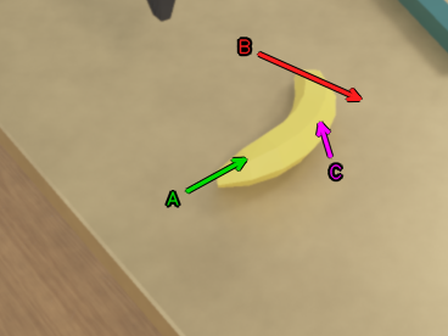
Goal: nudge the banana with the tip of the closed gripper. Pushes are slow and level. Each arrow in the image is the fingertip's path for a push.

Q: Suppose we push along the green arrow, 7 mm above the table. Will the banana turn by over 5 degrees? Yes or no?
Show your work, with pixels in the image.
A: The push goes from (187, 190) to (244, 159).
In the image, it goes mostly right.
The center of mass is at (295, 125). Projected to the push's height, it's at (295, 131).
The push's line passes through the center of mass.
Pushing right, through the center of mass, slides it with almost no turn.
Answer: No
